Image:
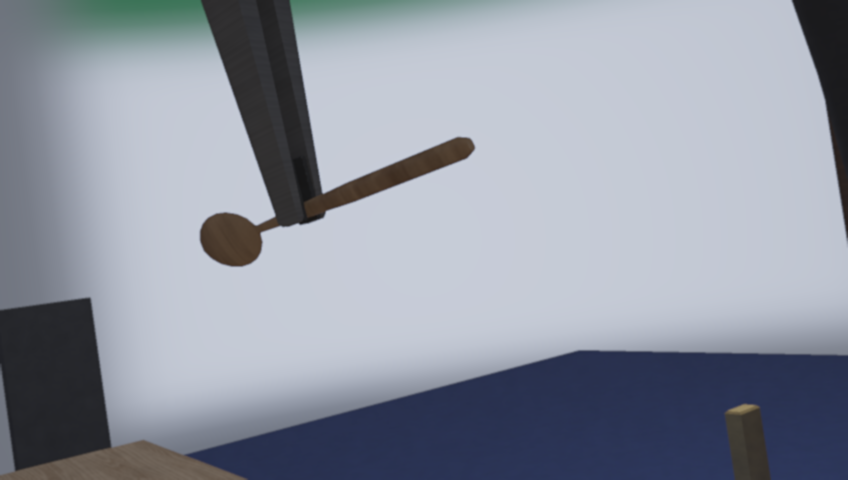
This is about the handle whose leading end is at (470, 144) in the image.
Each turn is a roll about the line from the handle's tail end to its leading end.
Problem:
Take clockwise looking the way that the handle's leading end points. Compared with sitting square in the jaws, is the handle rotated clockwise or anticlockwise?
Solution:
Clockwise
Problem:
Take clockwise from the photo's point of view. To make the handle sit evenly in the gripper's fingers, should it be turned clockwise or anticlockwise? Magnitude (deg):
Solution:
Clockwise, 24.4°
